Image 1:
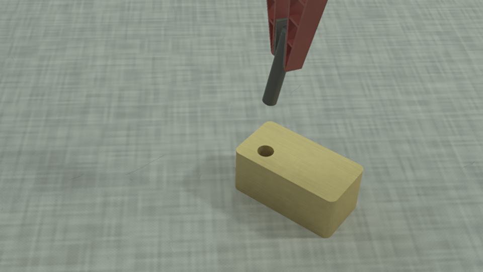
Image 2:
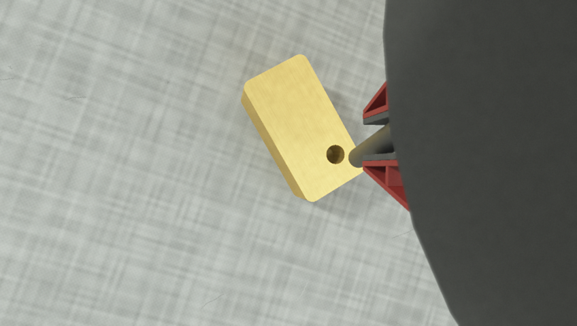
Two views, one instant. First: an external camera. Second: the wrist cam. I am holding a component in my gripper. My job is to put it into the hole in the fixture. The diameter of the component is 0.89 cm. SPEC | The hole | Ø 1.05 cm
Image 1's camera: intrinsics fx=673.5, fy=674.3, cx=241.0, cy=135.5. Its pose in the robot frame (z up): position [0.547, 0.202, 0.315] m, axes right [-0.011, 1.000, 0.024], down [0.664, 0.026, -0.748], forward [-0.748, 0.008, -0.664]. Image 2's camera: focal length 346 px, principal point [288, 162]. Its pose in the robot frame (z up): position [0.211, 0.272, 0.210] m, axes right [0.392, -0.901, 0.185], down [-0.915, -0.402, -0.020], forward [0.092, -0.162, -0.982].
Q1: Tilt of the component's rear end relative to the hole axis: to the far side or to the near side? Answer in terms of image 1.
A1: Near side

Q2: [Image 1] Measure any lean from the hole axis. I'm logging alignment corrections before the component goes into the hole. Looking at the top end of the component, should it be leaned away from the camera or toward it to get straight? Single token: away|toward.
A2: away

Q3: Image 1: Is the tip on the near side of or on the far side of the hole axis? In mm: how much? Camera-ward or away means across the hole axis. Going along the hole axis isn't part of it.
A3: Far side, 3.7 mm

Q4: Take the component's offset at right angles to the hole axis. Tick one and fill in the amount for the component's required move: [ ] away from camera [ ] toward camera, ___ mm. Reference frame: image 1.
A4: Toward camera, 3.7 mm

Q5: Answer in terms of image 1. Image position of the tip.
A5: [269, 102]

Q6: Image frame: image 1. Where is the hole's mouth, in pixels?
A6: [265, 151]

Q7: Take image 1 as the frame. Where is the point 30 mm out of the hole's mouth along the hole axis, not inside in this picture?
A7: [268, 113]

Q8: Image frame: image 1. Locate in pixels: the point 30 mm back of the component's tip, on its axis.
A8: [280, 62]

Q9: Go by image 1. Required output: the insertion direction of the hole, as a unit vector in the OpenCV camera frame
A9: [-0.02, 0.75, 0.66]

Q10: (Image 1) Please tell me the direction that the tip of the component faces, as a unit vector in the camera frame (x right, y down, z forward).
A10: [-0.19, 0.69, 0.70]

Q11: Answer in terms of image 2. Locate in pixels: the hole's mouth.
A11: [335, 154]

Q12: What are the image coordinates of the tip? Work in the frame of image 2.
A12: [357, 158]

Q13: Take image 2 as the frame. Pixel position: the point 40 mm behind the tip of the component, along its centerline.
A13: [389, 139]

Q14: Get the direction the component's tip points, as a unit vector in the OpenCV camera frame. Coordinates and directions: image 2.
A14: [-0.06, 0.14, 0.99]

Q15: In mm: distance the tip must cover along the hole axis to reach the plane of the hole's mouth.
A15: 35.7 mm

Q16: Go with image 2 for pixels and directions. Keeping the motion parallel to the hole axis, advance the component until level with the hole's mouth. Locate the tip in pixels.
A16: [332, 160]

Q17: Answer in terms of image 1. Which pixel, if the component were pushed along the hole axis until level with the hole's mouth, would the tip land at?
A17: [266, 147]

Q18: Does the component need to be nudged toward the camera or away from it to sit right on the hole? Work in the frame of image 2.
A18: Away from it

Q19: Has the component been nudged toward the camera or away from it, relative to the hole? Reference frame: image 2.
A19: Toward it
